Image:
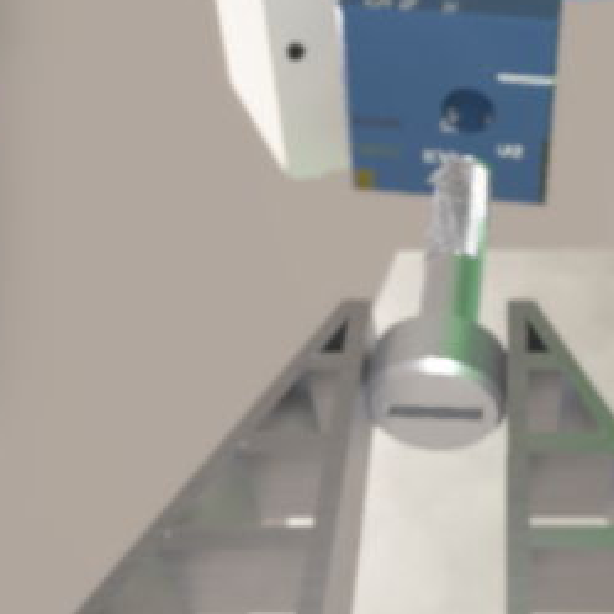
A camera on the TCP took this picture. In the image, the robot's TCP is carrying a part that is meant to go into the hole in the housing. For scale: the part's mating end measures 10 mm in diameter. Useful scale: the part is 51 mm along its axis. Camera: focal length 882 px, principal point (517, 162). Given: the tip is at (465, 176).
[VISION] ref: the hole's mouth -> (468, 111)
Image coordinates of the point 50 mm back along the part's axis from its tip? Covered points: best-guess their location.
(435, 403)

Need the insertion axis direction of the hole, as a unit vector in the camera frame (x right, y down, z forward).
[0.08, -0.59, 0.80]

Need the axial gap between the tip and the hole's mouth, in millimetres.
21.3 mm

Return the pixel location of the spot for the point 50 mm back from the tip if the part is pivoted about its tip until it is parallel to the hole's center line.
(418, 402)

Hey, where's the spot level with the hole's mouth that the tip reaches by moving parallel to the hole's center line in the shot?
(479, 112)

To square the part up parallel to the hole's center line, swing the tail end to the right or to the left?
left

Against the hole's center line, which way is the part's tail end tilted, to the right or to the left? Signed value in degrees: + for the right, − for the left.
3
